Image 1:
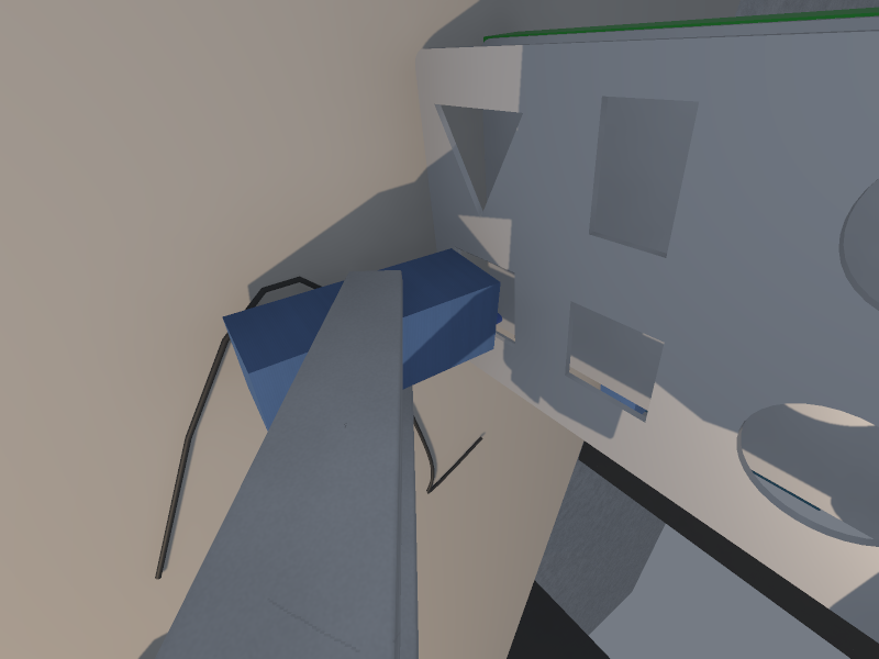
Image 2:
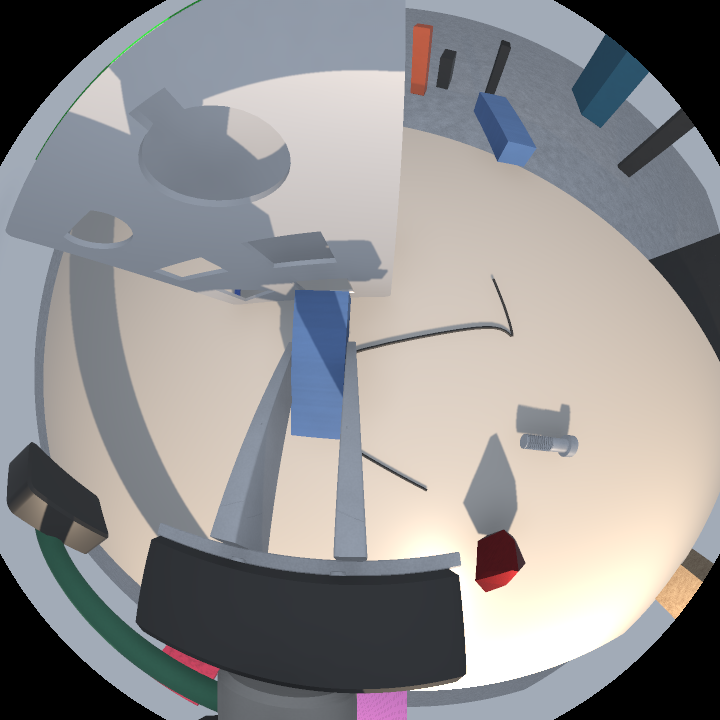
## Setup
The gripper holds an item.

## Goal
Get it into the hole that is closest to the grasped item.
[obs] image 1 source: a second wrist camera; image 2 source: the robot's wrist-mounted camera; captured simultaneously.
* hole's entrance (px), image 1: (484, 297)
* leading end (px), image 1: (472, 298)
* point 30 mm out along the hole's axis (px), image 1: (423, 328)
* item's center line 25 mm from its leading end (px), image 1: (418, 318)
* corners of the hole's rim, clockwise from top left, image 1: (455, 249), (512, 274), (513, 345), (461, 315)
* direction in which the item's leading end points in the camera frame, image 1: [0.83, -0.33, 0.45]
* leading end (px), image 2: (325, 294)
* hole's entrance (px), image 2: (324, 287)
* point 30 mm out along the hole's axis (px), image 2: (323, 336)
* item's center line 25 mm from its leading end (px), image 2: (322, 334)
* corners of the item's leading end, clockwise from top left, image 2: (295, 289), (348, 291), (351, 299), (306, 297)
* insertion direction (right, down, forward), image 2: [0.00, -1.00, -0.02]
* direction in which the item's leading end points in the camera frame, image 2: [0.06, -0.99, -0.10]
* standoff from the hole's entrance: 4 mm
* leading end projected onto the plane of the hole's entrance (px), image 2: (325, 288)
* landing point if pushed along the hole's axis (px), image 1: (479, 294)

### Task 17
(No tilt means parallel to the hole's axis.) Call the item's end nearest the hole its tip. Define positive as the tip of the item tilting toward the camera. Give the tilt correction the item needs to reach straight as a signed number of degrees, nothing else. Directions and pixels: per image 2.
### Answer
-5

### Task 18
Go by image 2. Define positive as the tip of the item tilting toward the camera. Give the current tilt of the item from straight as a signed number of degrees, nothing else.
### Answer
5

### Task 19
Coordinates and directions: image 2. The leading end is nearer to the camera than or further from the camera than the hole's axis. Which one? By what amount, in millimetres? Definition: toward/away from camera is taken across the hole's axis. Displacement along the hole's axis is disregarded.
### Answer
3 mm further

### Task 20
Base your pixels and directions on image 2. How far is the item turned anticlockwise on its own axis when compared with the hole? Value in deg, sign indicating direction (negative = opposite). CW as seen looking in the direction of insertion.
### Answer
-5

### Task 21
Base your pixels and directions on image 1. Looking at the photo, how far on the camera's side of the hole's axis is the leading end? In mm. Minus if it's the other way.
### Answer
-2

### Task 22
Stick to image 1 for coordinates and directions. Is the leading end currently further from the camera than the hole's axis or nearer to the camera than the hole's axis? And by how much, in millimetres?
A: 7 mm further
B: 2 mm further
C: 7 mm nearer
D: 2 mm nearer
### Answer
B

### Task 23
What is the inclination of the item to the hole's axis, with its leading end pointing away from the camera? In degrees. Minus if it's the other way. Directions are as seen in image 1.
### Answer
-1
